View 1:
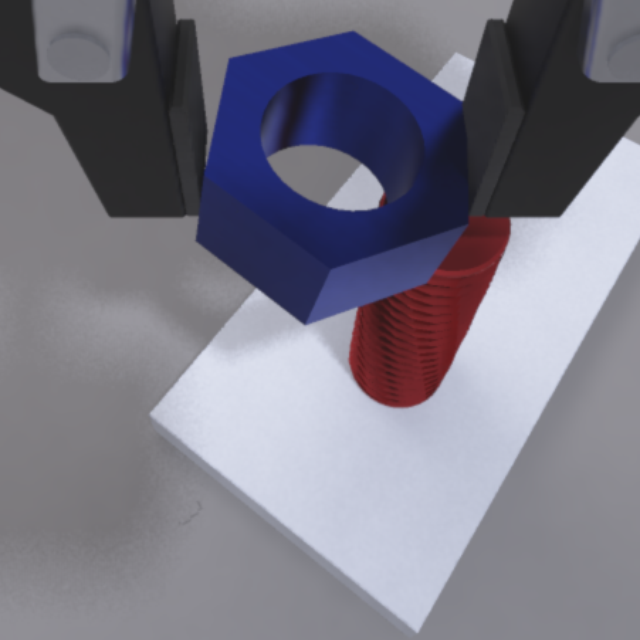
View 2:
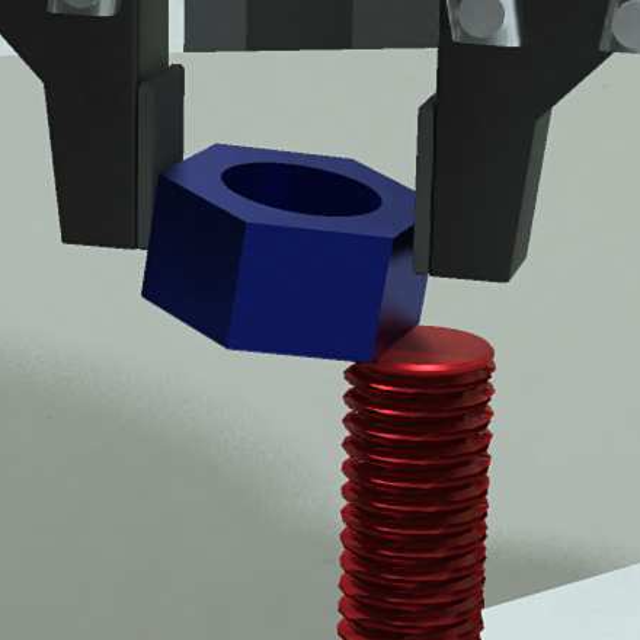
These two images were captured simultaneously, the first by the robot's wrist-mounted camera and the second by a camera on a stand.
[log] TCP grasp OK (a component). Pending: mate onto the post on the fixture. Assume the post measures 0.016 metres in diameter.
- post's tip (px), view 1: [445, 215]
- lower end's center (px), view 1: [317, 205]
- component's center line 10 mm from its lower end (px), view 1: [336, 157]
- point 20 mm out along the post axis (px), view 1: [481, 105]
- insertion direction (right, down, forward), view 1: [0.00, 0.58, 0.82]
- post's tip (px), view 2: [420, 344]
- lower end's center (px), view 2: [281, 312]
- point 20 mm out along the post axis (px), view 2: [427, 155]
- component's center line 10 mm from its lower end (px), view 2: [296, 222]
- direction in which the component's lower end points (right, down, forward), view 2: [-0.17, 0.93, 0.34]
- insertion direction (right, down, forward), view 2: [-0.04, 0.96, 0.28]
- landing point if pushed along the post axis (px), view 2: [280, 331]
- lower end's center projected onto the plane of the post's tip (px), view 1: [317, 215]
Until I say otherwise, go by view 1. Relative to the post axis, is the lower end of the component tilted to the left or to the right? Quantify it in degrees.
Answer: 9° left
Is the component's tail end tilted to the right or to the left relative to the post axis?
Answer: right
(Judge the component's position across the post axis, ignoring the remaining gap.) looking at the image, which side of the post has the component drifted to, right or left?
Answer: left
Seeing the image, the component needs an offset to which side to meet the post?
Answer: The right
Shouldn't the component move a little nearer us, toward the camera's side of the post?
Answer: No
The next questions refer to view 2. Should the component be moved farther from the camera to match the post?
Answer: No
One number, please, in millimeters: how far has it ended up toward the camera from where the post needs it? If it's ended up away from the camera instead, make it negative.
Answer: -3 mm
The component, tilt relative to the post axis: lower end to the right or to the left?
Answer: left
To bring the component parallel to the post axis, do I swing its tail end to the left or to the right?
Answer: left
